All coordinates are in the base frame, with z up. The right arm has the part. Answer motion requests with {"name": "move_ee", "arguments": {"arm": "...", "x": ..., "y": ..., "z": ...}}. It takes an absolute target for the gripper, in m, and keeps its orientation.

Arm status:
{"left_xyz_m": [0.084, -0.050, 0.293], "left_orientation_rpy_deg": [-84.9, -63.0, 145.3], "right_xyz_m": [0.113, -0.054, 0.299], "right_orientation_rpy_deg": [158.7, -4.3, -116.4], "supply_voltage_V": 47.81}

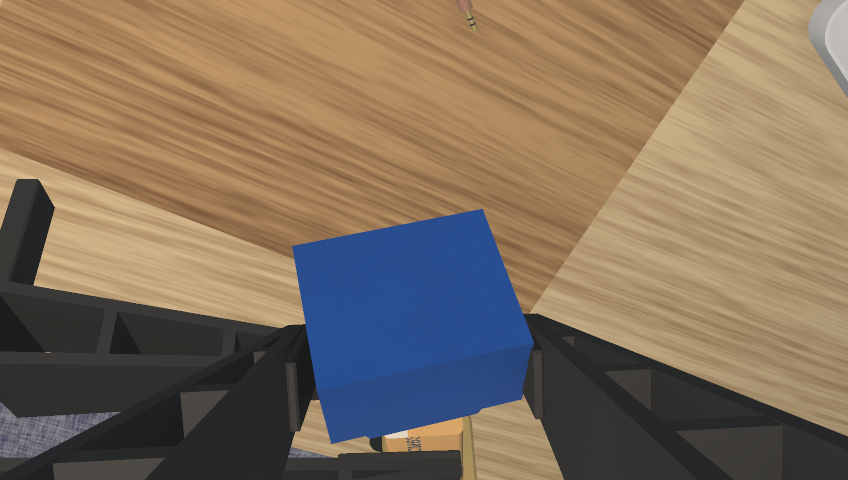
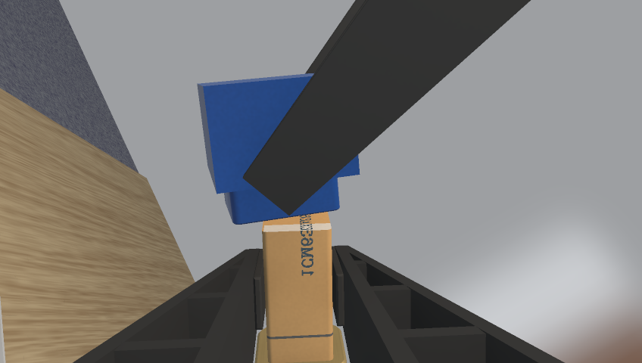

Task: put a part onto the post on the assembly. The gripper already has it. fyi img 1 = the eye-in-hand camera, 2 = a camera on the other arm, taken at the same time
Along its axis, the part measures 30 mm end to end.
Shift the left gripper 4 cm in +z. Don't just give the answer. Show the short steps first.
Now at [0.084, -0.050, 0.293]
Move by [0.000, 0.000, 0.040]
x: 0.084 + 0.000 = 0.084
y: -0.050 + 0.000 = -0.050
z: 0.293 + 0.040 = 0.333
Final answer: {"name": "move_ee", "arguments": {"arm": "left", "x": 0.084, "y": -0.050, "z": 0.333}}
